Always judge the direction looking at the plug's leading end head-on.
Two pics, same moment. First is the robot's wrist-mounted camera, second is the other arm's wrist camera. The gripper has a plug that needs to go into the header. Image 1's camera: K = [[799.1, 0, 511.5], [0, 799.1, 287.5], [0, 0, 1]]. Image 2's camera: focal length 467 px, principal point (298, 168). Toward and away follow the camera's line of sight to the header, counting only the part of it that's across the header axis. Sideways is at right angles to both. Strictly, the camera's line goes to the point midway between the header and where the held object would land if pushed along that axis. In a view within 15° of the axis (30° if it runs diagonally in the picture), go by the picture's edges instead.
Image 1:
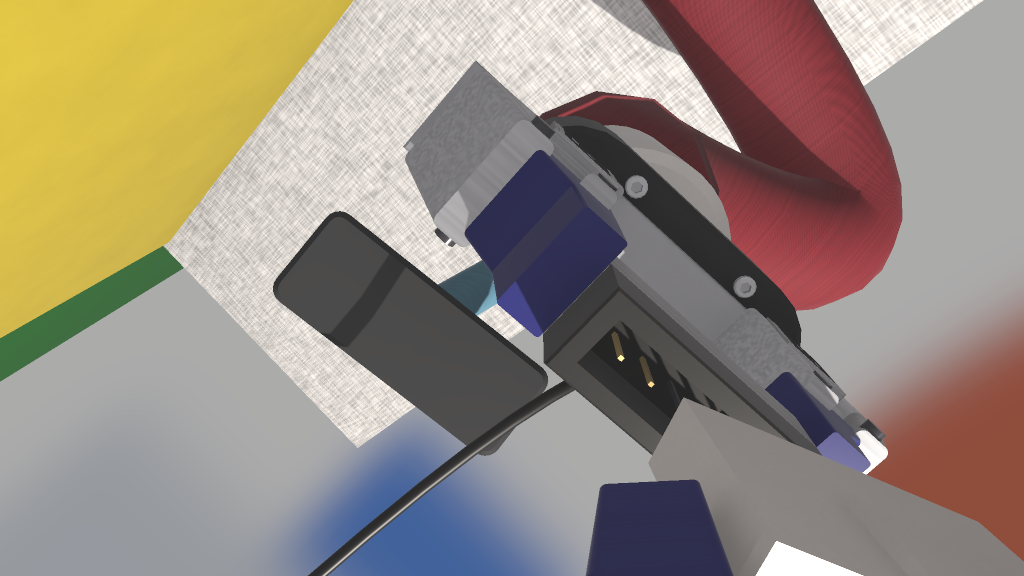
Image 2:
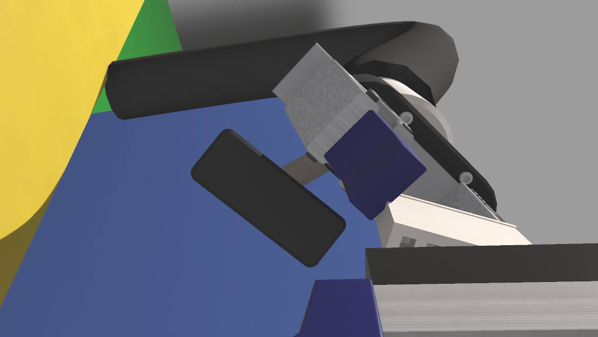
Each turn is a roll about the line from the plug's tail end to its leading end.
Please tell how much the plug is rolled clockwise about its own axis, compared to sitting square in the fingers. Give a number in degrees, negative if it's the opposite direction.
-29
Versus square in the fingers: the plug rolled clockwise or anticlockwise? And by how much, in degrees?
29 degrees anticlockwise
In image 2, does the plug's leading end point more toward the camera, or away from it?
toward
